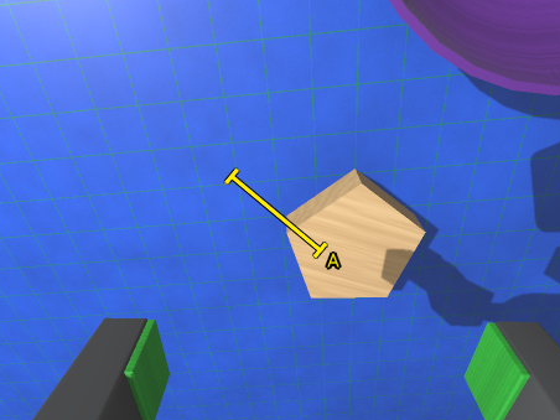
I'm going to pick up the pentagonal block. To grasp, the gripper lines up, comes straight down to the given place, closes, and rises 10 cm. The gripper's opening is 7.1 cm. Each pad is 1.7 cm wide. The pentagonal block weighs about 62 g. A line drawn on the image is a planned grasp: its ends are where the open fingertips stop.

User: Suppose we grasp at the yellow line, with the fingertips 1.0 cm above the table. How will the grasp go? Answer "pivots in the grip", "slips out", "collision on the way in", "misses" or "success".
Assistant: collision on the way in
